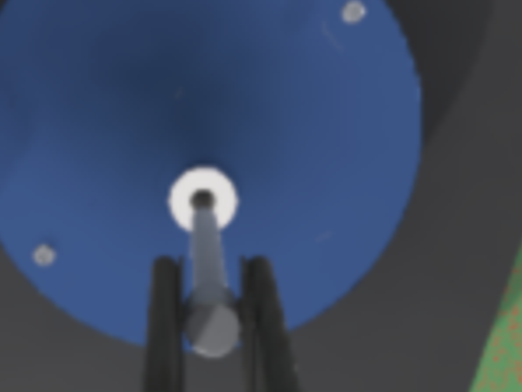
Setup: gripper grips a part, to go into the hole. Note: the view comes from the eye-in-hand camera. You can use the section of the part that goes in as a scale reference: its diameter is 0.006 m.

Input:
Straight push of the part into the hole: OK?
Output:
Yes. It's lined up and straight, so push it straight in.
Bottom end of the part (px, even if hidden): (204, 220)
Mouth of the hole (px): (203, 201)
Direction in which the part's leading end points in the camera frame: [0.00, -0.22, 0.98]

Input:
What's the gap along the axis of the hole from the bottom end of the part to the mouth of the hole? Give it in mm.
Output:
Can't tell exactly from nearly end-on: probably 0 to 25 mm. A look from the side would help.
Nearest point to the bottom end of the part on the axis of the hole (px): (204, 220)
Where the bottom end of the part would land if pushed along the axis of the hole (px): (202, 201)
